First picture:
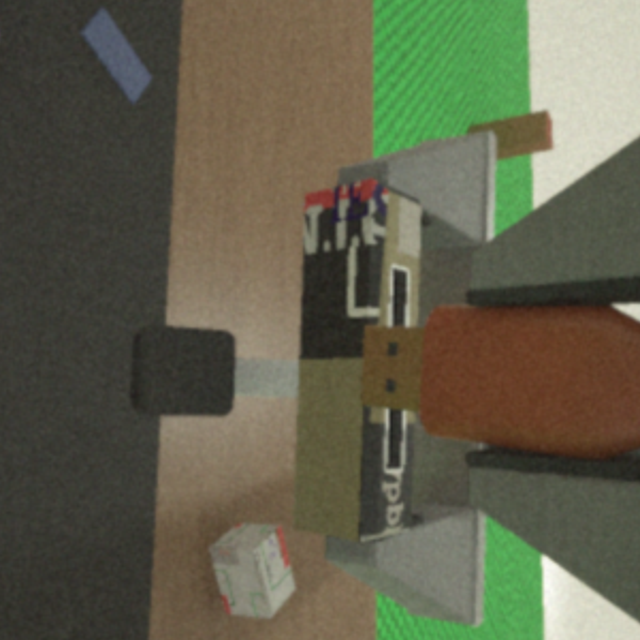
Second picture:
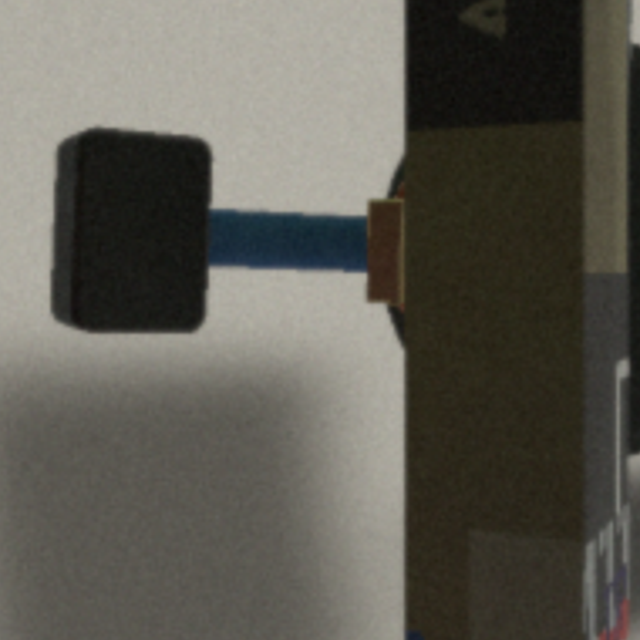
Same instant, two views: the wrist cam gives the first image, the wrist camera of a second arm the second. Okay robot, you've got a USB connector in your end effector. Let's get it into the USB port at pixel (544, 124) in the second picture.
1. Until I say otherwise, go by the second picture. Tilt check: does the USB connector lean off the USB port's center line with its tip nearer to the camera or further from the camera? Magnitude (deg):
Nearer, 1°
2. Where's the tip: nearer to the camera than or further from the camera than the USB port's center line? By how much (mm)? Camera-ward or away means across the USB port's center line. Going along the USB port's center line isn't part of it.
Further, 18.8 mm
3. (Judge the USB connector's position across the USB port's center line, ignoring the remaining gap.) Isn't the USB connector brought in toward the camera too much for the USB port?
No
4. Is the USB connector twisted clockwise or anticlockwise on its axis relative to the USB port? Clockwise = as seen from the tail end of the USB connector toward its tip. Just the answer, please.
Anticlockwise
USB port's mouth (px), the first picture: (395, 436)
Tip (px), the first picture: (371, 365)
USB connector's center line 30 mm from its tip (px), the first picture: (555, 380)
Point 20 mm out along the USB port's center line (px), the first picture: (488, 443)
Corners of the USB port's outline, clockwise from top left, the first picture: (388, 403), (403, 404), (401, 469), (386, 470)
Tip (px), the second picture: (383, 251)
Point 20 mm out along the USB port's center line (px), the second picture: (590, 146)
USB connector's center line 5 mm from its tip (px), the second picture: (400, 249)
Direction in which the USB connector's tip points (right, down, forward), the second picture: [-0.41, 0.07, -0.91]
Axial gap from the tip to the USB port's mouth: 11.4 mm
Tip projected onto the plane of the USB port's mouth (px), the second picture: (340, 250)
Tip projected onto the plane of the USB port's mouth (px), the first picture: (316, 366)
